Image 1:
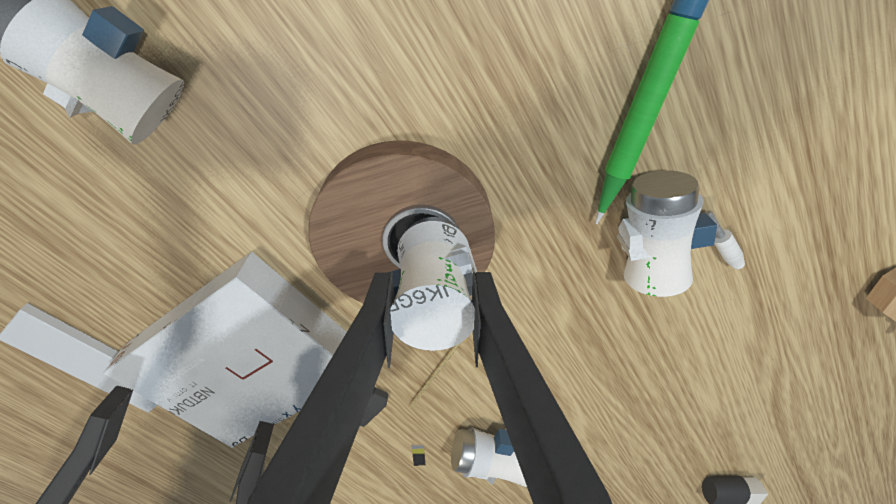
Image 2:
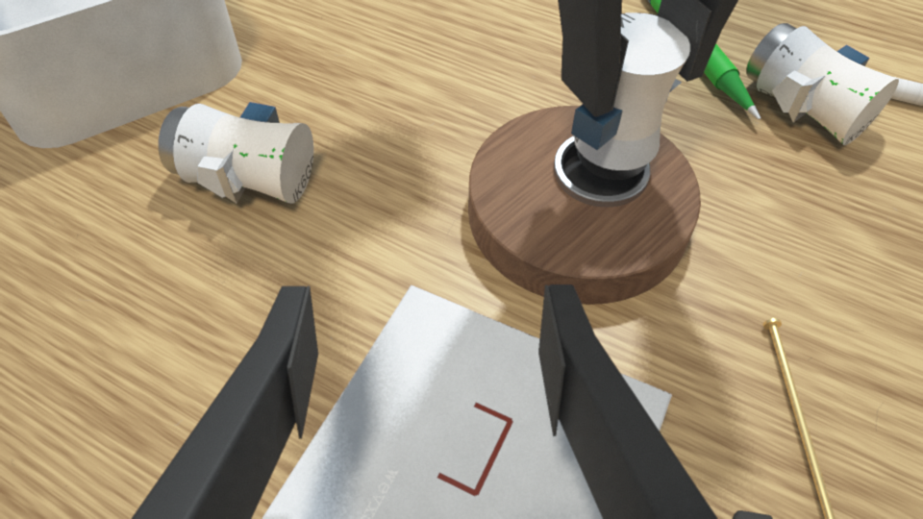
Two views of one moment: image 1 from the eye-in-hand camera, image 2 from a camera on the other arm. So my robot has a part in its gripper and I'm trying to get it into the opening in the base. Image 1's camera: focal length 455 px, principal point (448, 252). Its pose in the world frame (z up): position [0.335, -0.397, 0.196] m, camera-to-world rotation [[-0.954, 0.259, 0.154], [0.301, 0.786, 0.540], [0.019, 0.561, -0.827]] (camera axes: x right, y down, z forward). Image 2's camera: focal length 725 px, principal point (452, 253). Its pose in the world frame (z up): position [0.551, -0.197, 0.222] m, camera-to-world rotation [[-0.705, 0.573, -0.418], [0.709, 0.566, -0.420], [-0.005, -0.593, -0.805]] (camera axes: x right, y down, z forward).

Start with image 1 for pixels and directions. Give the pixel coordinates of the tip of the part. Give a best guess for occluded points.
(433, 241)
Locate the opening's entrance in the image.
(421, 243)
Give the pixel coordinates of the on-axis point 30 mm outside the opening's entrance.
(419, 283)
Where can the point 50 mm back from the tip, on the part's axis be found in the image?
(432, 316)
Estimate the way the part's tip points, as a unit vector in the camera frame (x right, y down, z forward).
[-0.02, -0.56, 0.83]
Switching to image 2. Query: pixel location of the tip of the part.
(612, 154)
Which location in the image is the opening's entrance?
(602, 164)
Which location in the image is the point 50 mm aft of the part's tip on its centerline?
(639, 46)
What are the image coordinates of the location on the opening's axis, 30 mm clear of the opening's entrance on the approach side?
(616, 104)
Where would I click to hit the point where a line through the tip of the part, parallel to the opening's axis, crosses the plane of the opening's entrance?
(611, 156)
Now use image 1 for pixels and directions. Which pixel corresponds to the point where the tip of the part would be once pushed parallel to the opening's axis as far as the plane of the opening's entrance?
(433, 240)
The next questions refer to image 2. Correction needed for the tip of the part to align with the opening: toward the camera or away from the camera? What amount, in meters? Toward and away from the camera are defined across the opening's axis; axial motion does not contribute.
Toward, 0.0049 m
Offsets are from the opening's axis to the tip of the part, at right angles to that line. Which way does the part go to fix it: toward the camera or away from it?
Toward the camera, 4.9 mm.
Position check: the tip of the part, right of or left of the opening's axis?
Right
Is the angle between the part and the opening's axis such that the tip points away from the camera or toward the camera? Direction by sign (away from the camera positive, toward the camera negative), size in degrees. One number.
0.0
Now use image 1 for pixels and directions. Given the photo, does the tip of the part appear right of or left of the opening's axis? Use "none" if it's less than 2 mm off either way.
Right
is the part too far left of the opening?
no
